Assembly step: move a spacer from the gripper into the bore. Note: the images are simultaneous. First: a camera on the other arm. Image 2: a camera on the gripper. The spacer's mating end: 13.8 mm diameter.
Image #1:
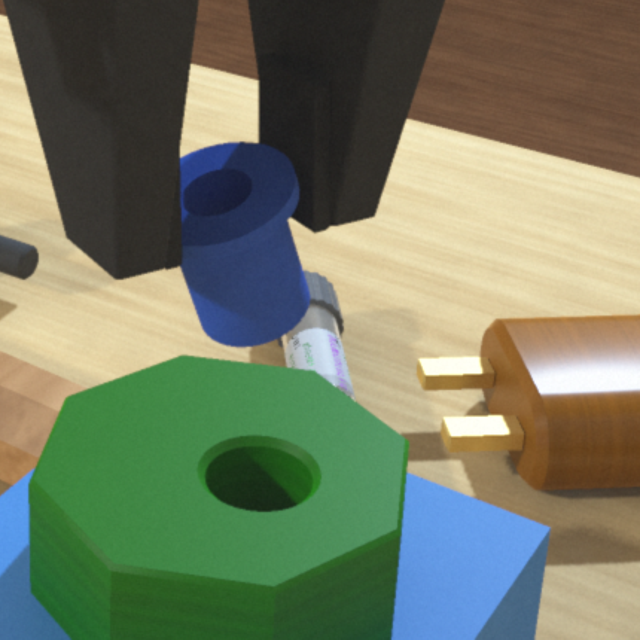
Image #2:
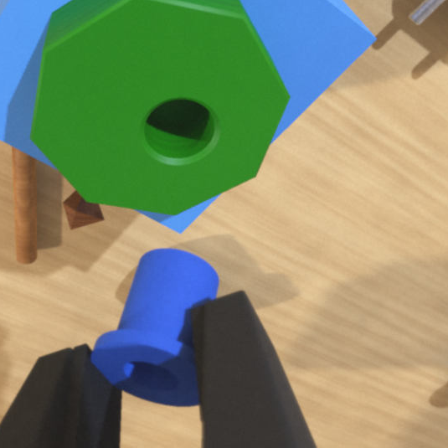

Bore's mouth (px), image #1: [259, 472]
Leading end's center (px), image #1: [254, 306]
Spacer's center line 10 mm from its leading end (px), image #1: [234, 245]
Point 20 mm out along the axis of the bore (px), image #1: [265, 345]
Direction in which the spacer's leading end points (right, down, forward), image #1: [0.27, 0.80, 0.54]
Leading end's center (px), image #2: [178, 273]
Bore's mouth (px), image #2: [179, 132]
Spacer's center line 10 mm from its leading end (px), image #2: [164, 326]
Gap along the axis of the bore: 30.8 mm
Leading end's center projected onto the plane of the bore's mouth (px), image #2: [166, 165]
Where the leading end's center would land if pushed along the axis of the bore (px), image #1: [244, 511]

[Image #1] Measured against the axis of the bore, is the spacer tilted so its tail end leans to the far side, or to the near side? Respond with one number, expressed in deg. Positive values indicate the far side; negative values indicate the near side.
-12

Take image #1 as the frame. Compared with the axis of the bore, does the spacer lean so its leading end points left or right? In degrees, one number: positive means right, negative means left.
16

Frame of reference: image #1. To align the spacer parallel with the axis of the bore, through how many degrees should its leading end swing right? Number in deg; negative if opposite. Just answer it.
-16

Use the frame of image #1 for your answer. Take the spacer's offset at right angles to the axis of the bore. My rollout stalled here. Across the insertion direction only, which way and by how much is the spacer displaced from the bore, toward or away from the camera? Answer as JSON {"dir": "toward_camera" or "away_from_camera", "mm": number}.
{"dir": "toward_camera", "mm": 8.5}

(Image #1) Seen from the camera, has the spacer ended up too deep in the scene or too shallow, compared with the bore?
Too shallow
